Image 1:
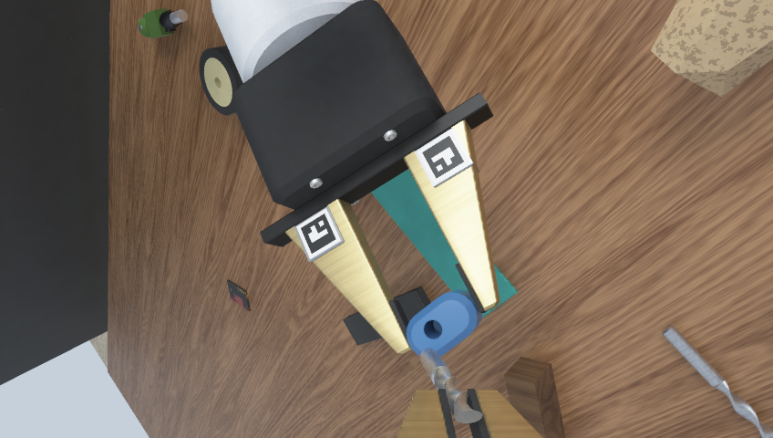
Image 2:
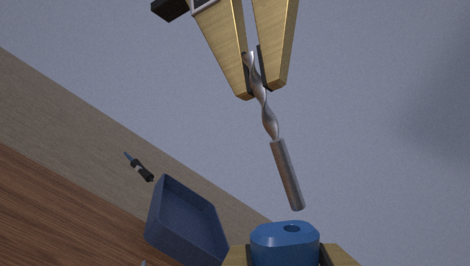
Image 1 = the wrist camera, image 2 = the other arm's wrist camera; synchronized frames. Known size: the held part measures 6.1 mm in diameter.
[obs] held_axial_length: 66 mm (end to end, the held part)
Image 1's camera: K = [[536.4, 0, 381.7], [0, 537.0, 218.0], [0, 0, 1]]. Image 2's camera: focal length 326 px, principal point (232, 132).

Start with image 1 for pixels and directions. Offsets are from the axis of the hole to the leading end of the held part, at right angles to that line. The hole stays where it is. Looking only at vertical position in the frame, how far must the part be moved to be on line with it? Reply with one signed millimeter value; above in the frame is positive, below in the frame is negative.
+8 mm

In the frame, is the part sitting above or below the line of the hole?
Below

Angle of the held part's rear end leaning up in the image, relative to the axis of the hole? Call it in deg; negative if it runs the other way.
0

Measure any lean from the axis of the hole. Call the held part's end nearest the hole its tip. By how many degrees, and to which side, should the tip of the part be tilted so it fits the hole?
19° to the right

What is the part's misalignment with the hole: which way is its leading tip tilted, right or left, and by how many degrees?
Left, 19 degrees
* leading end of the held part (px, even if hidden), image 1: (428, 356)
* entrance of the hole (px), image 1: (432, 329)
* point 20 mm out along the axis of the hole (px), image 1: (419, 338)
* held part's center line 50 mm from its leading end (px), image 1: (455, 396)
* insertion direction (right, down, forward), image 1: [0.29, 0.06, 0.95]
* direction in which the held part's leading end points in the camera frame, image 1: [-0.04, 0.06, 1.00]
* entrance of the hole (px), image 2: (291, 228)
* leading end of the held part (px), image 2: (299, 208)
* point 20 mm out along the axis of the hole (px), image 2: (292, 178)
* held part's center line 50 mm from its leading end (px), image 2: (259, 91)
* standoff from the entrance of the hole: 5 mm
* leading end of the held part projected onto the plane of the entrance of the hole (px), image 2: (299, 219)
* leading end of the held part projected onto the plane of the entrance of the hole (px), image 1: (431, 354)
